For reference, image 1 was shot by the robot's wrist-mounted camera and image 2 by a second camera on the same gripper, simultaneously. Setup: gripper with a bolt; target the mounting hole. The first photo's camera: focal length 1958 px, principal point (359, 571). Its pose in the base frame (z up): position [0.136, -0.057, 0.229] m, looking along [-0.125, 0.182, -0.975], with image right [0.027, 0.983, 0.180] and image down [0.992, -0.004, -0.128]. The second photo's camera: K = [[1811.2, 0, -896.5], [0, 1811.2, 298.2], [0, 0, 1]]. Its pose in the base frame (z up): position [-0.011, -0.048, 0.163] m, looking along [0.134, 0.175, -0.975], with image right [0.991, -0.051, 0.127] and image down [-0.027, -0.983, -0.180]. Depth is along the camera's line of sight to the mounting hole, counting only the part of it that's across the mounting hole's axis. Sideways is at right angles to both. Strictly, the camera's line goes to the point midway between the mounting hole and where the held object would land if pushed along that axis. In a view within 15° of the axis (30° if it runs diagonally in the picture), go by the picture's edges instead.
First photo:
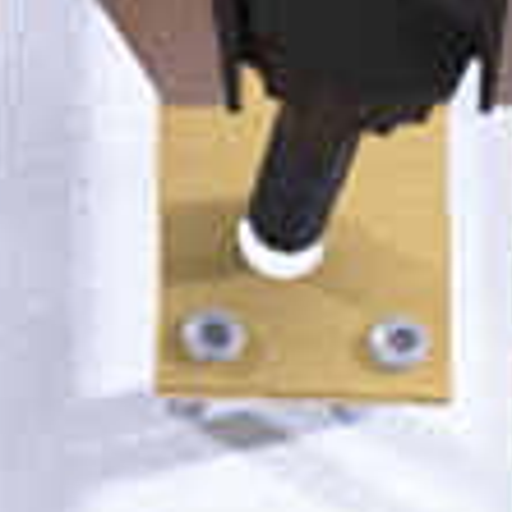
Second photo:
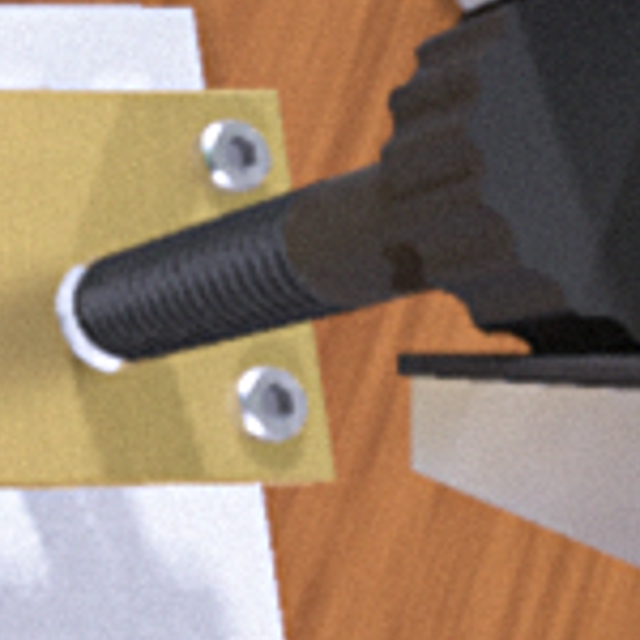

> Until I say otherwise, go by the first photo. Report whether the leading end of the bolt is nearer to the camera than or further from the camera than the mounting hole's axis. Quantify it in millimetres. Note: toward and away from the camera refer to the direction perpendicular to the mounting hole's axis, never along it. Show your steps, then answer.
The first photo: tip at (285, 219), mounting hole at (282, 235)
The second photo: tip at (123, 308), mounting hole at (111, 313)
Let g be the gap along the axis, d the offset away from the first photo's camera, and s the offset to the right in the first photo
s ≈ -0.4 mm
In the first photo it looks 1.5 mm out along the axis: 0.33 g + 0.95 d = 1.5
In the second photo it looks 0.8 mm out along the axis: 0.61 g - 0.63 d + 0.48 s = 0.8
Solving: g = 2.4 mm, d = 0.7 mm
Answer: Further, 0.7 mm

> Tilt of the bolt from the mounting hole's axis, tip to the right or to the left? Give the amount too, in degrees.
Right, 2°

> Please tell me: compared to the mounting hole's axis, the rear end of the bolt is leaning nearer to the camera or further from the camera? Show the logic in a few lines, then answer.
If it were straight, the bolt would be seen about 19° from end-on
It's seen about 25° from end-on
Its rear end leans 25 - 19 = 6° further from the camera, so its tip points nearer to the camera
Answer: Further

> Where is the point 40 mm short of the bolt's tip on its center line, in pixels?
(359, 13)

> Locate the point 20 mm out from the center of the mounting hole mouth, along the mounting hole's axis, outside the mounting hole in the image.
(315, 168)

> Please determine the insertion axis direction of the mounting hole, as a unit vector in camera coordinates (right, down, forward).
[-0.18, 0.13, 0.98]

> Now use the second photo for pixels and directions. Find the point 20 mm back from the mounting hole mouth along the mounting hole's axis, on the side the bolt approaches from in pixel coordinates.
(330, 257)

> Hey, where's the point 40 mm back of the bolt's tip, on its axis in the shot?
(600, 168)

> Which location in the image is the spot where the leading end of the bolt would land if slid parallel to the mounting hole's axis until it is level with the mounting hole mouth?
(100, 314)

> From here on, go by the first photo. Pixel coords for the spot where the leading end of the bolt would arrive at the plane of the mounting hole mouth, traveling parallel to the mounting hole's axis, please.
(282, 226)
